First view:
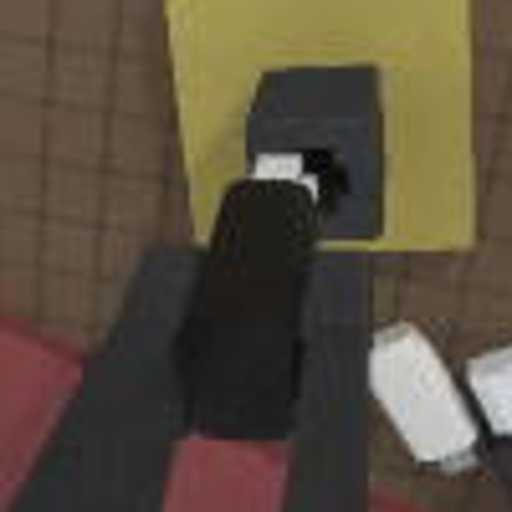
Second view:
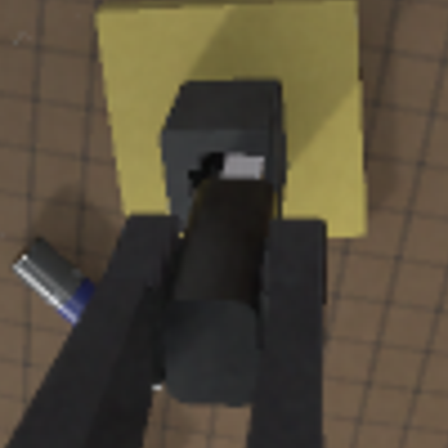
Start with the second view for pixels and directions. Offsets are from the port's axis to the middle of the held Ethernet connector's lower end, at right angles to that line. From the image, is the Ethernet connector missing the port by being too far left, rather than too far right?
No

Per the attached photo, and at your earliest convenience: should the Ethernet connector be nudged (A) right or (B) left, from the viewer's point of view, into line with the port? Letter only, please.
B

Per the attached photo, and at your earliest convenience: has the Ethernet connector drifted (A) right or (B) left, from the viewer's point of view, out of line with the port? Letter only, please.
A

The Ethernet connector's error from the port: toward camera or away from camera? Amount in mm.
Toward camera, 2 mm.

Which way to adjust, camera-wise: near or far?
Far.
